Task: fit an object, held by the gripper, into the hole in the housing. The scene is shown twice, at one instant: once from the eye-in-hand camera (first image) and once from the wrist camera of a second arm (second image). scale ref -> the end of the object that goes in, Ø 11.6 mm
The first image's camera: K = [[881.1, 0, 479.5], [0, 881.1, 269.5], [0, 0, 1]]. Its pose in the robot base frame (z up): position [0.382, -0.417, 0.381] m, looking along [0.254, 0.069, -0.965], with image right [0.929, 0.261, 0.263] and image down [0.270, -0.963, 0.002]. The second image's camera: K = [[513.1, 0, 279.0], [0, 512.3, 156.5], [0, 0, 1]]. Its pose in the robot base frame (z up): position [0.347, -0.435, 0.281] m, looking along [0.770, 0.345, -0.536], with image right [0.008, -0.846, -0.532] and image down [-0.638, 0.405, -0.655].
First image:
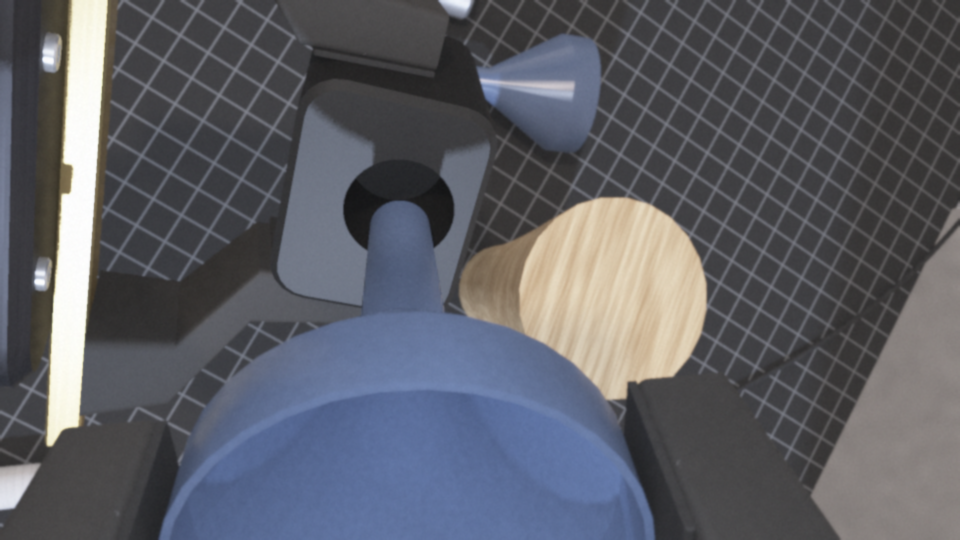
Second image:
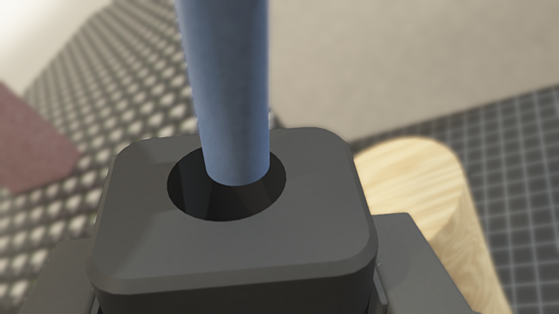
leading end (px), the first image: (399, 227)
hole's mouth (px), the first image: (399, 211)
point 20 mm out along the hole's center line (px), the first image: (400, 274)
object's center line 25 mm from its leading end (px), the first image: (402, 313)
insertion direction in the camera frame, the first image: [-0.09, -0.50, 0.86]
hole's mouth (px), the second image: (226, 178)
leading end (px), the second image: (237, 164)
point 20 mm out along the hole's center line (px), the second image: (213, 57)
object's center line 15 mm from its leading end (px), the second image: (229, 75)
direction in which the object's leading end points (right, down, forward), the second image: [0.02, 0.77, 0.63]
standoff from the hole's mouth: 2 mm
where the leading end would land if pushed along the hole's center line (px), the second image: (238, 174)
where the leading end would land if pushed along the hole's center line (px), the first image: (399, 221)
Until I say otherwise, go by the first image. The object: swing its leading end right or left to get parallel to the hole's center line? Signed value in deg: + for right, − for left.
0.2
